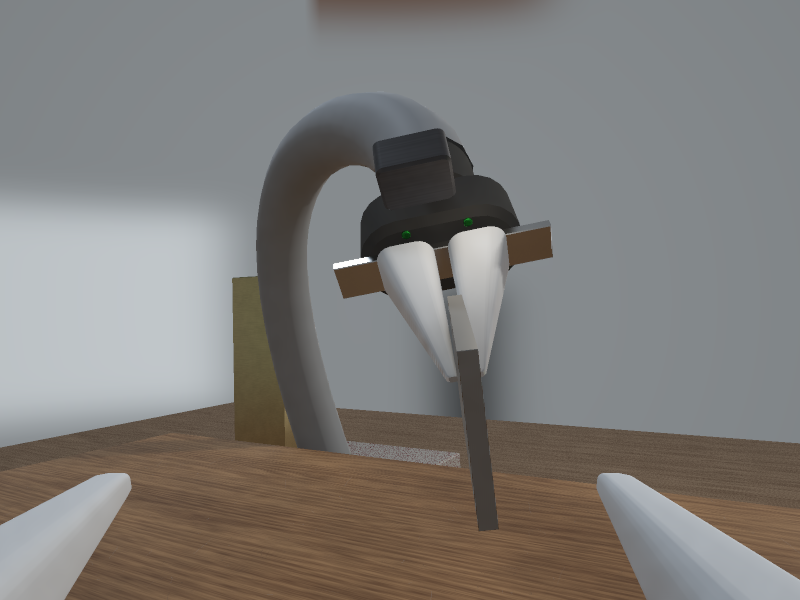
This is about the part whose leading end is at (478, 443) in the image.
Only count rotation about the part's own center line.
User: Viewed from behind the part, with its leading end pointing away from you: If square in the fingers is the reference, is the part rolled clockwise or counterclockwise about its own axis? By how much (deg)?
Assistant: Counterclockwise, 4.1 degrees
